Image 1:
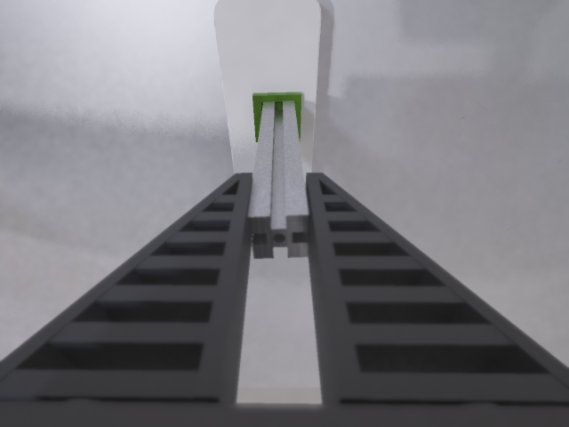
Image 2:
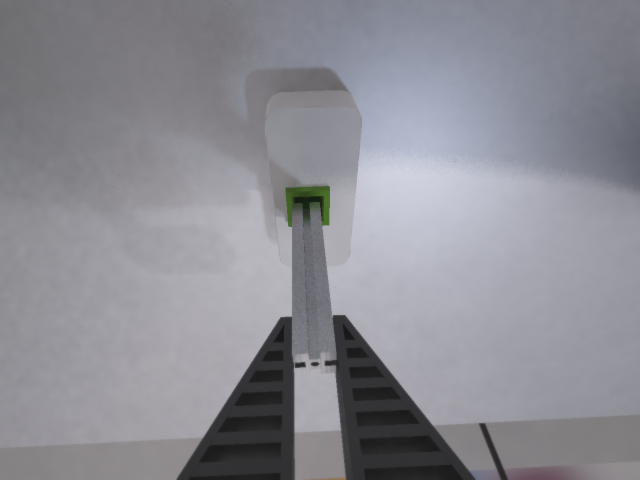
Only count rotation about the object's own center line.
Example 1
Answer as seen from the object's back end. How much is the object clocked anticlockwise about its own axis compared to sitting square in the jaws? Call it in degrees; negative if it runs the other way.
+3

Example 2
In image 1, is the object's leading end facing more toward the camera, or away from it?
away

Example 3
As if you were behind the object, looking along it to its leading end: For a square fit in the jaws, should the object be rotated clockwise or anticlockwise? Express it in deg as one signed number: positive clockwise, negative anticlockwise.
+3

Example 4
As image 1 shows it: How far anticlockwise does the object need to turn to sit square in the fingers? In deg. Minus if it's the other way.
-3

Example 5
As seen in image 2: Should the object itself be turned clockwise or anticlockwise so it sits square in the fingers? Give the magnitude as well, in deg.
clockwise, 3 degrees
